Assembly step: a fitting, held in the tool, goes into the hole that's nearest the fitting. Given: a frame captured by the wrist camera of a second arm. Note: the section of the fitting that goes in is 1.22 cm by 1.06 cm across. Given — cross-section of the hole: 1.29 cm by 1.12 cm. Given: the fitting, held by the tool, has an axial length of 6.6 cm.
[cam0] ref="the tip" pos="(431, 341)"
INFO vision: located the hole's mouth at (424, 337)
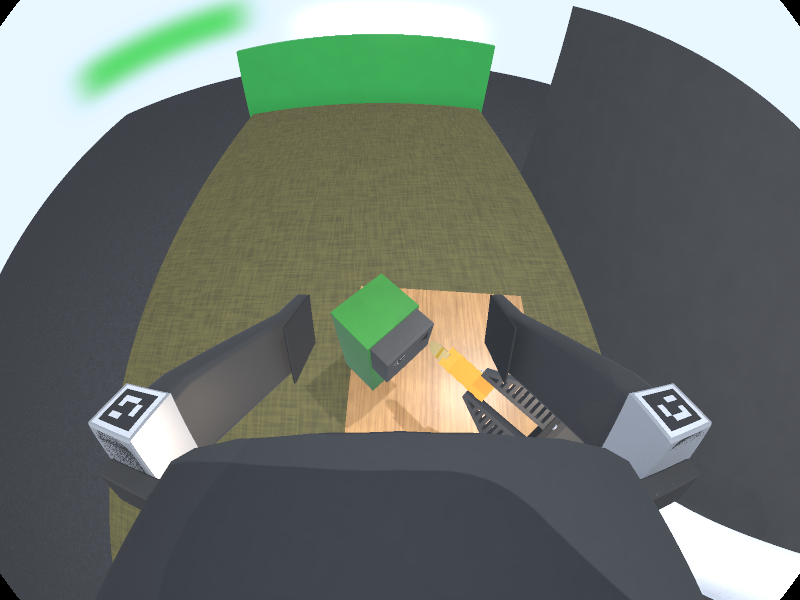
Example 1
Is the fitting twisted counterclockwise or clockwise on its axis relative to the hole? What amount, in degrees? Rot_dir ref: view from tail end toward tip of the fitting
Hard to tell from this view: somewhere between 22° counterclockwise and 55° counterclockwise. A closer look or another angle would help.

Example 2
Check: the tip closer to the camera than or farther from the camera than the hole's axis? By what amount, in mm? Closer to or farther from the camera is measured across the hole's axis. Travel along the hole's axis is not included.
Can't tell exactly from this view: probably between 12.0 mm closer and 5.0 mm farther. A closer look or another angle would help.
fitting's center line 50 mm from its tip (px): (474, 381)
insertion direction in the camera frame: [-0.71, -0.61, 0.35]
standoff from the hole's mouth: 6.1 mm
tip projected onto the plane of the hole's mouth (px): (425, 337)
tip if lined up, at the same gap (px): (430, 342)
